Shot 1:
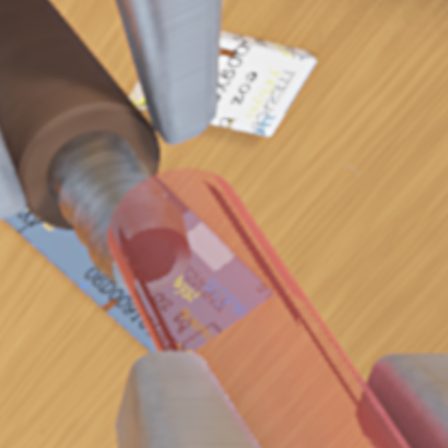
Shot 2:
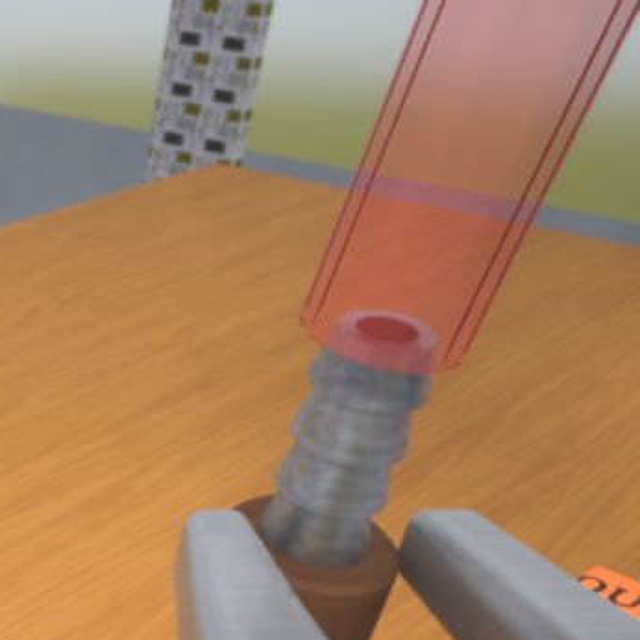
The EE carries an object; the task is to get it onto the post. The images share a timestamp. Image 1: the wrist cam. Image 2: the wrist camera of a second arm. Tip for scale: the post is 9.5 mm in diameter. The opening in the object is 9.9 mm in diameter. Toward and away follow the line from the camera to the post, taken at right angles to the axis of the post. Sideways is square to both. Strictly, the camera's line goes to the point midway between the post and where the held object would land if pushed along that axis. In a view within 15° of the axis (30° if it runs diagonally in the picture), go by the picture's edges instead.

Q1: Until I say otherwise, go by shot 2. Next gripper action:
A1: Tilt the object's rear end 4 degrees to the left, pivoting on its leading end. Move the object 4.5 mm away from the viewer. Then push it straight on.
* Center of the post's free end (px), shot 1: (151, 261)
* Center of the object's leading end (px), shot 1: (173, 225)
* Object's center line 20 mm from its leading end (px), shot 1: (236, 335)
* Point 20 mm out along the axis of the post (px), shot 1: (226, 371)
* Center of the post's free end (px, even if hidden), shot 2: (387, 329)
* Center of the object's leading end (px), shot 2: (379, 337)
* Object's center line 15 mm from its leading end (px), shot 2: (464, 145)
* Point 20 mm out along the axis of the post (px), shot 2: (481, 71)
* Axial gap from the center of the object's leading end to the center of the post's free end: 1.2 mm
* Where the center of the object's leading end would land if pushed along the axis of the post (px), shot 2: (374, 350)
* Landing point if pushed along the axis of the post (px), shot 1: (169, 219)
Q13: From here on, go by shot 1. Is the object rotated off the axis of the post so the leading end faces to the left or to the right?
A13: Right
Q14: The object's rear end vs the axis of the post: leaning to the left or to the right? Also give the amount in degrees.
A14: 3 degrees left
